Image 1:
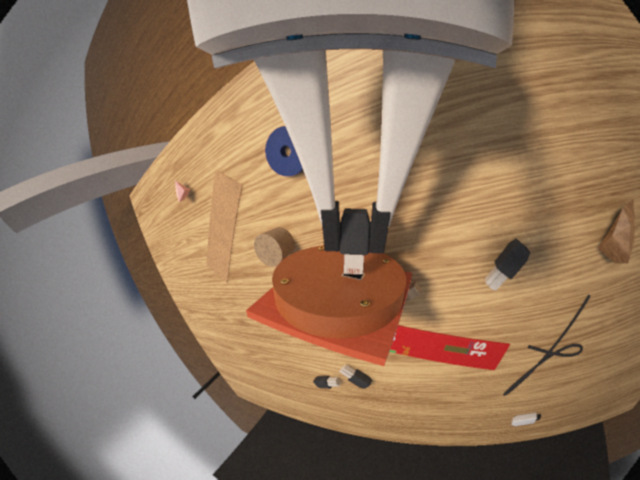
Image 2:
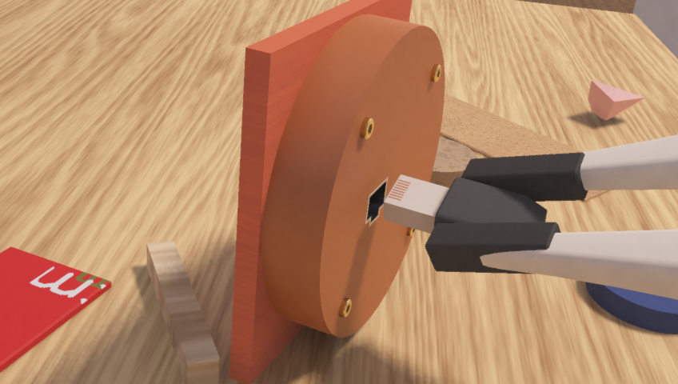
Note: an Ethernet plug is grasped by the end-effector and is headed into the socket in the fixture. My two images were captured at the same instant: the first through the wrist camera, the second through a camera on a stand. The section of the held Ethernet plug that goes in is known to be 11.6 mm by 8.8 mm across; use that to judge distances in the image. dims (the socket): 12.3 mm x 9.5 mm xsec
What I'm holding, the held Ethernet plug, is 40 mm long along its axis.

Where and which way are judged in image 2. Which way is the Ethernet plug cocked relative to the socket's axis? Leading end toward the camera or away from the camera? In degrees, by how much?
0°

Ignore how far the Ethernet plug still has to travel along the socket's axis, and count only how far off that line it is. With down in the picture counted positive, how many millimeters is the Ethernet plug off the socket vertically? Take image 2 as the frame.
-2.1 mm

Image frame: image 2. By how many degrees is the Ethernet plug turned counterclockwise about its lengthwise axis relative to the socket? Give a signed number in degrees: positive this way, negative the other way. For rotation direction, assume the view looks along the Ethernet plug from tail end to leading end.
18

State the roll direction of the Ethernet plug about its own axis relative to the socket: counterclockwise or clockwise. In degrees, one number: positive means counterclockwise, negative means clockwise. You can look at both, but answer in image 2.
18

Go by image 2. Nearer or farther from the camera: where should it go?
farther

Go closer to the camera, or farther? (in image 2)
Farther.

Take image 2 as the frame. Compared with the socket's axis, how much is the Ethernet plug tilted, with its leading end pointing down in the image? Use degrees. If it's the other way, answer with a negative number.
0
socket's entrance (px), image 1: (353, 274)
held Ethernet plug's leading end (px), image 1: (353, 271)
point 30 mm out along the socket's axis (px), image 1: (355, 232)
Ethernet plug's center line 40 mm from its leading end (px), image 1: (355, 211)
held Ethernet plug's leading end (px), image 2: (391, 196)
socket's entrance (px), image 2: (376, 200)
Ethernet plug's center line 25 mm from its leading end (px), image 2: (481, 222)
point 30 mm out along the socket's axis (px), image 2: (482, 231)
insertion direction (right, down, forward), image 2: [-0.91, -0.27, 0.33]
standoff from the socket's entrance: 4.3 mm
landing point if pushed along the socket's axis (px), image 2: (376, 192)
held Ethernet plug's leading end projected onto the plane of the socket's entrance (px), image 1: (353, 277)
